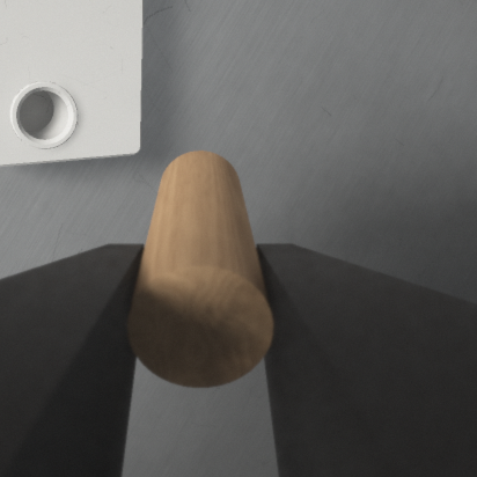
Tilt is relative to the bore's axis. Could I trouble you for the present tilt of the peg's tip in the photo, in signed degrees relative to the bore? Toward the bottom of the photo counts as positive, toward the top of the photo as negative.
-17°

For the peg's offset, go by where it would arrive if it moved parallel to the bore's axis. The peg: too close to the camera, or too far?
Too far

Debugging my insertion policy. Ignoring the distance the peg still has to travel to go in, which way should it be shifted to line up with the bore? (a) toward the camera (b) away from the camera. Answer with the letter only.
a

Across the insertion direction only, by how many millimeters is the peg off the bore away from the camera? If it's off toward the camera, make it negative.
+2.3 mm

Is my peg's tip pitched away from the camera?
Yes.

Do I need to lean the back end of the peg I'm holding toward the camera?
No.
